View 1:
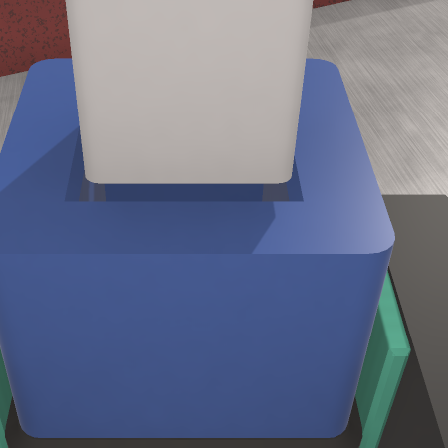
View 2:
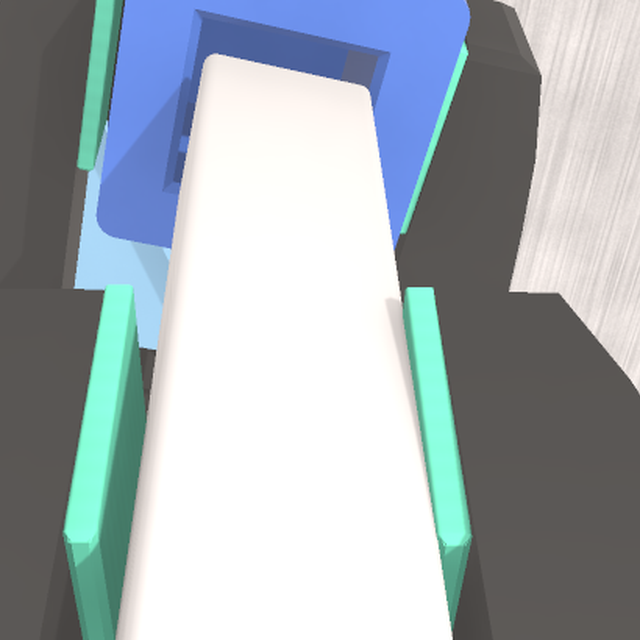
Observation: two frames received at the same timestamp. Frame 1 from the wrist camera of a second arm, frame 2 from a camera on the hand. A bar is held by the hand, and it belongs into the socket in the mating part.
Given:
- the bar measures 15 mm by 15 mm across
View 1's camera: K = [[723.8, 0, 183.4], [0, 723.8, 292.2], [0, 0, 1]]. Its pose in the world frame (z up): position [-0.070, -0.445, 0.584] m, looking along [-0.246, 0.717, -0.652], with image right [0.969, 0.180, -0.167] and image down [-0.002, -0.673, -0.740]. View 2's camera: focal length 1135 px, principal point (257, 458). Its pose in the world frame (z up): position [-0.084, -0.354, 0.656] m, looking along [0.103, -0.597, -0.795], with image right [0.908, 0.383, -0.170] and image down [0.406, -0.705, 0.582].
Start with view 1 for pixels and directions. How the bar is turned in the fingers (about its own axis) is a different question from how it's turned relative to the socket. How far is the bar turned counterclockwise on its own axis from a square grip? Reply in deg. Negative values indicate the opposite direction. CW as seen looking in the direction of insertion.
-12
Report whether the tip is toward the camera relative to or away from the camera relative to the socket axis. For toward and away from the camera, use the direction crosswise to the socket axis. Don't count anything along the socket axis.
Toward
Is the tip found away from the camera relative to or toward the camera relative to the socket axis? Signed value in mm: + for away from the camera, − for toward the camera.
-1
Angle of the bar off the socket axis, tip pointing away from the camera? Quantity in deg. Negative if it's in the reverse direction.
0
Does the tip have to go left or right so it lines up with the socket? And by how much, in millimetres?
0 mm
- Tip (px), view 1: (187, 128)
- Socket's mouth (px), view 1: (183, 138)
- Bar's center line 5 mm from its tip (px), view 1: (188, 69)
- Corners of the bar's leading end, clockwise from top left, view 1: (100, 83), (274, 83), (293, 183), (83, 183)
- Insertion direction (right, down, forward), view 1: [0.00, 0.73, 0.68]
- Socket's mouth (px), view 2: (271, 125)
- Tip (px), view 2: (271, 148)
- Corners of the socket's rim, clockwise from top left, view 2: (202, 20), (379, 59), (333, 218), (172, 185)
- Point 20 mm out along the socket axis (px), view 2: (270, 231)
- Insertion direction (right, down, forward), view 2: [0.01, -0.64, 0.77]
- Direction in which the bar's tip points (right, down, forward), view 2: [0.02, -0.65, 0.76]
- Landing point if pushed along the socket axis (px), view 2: (271, 140)
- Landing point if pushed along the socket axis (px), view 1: (187, 148)
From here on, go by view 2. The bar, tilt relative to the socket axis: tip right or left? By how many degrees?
0 degrees
